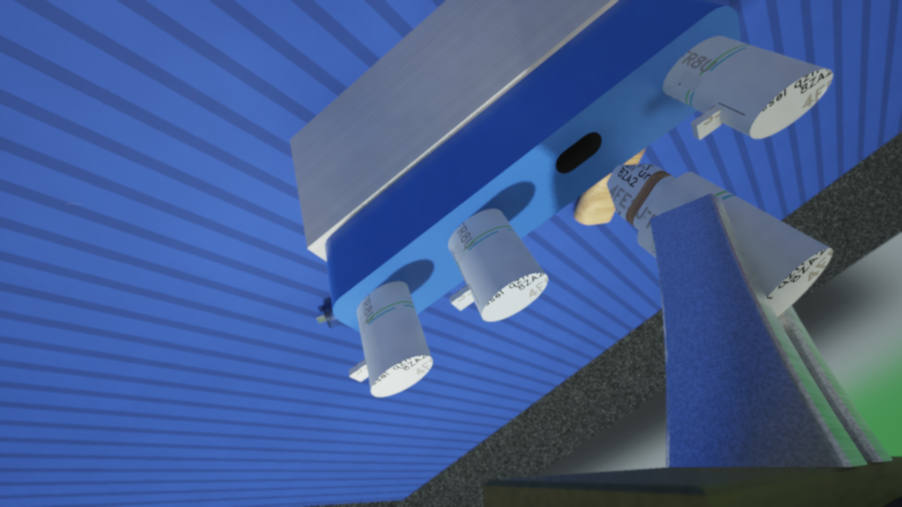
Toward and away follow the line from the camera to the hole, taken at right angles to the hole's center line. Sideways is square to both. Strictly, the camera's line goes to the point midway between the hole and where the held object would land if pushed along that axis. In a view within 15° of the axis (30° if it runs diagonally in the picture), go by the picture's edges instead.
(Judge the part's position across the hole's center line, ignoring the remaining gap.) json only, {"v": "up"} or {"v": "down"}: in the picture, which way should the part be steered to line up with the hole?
{"v": "down"}
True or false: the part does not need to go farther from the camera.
True
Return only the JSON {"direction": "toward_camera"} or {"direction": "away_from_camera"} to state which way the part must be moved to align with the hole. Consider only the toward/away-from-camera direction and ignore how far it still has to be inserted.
{"direction": "toward_camera"}
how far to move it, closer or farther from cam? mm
closer, 0.6 mm
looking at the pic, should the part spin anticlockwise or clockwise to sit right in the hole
clockwise
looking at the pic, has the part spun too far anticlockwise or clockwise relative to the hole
anticlockwise
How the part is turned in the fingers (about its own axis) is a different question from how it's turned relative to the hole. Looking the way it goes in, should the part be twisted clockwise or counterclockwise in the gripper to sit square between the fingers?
It should be twisted clockwise in the gripper.
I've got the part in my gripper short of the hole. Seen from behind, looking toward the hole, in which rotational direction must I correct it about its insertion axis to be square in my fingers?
Clockwise
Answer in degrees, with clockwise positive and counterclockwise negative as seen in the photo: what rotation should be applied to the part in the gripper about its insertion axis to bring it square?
+13°
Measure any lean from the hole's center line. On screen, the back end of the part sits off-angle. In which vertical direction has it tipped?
Up
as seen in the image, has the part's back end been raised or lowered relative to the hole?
it's been raised.
